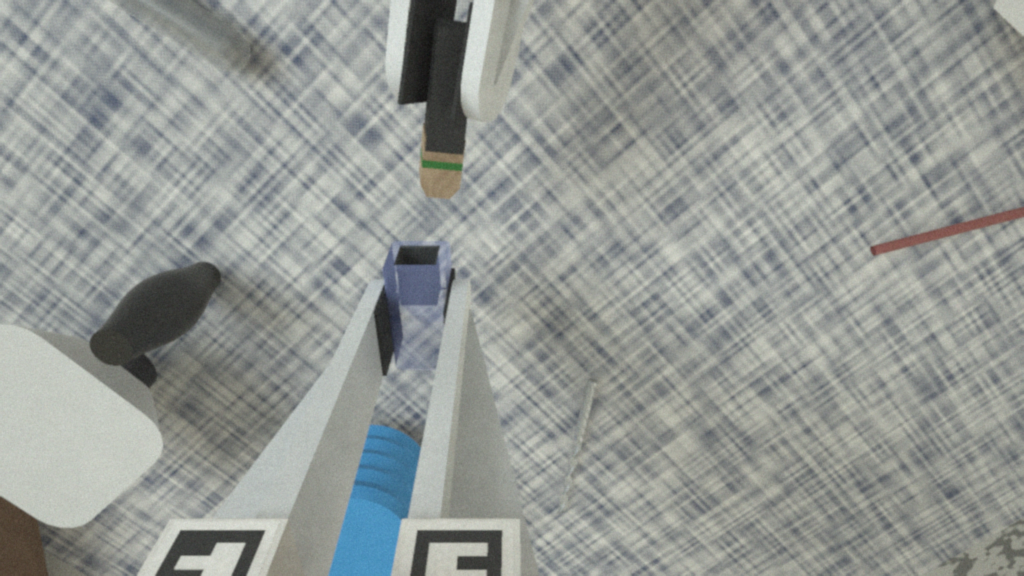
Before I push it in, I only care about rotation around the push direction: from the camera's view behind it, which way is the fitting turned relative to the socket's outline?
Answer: Counterclockwise
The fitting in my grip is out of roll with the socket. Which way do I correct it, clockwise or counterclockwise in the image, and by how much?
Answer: Clockwise, by 10°.
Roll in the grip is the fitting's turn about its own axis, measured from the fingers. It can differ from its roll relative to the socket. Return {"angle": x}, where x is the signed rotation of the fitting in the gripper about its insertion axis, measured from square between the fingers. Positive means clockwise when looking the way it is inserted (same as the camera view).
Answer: {"angle": -31}
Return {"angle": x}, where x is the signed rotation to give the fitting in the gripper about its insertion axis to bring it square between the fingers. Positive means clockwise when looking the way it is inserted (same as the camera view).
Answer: {"angle": 31}
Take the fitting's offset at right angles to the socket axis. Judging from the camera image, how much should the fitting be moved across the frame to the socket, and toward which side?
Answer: 6 mm toward the left
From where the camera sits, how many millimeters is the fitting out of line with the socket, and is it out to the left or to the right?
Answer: 6 mm, to the right
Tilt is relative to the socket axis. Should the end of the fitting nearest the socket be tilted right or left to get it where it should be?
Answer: right
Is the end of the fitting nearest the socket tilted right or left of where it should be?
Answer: left
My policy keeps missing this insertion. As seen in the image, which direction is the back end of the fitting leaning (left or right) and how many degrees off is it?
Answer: Right, 9 degrees
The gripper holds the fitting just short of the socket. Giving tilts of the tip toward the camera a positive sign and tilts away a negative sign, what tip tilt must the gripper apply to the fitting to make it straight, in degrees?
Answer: +2°
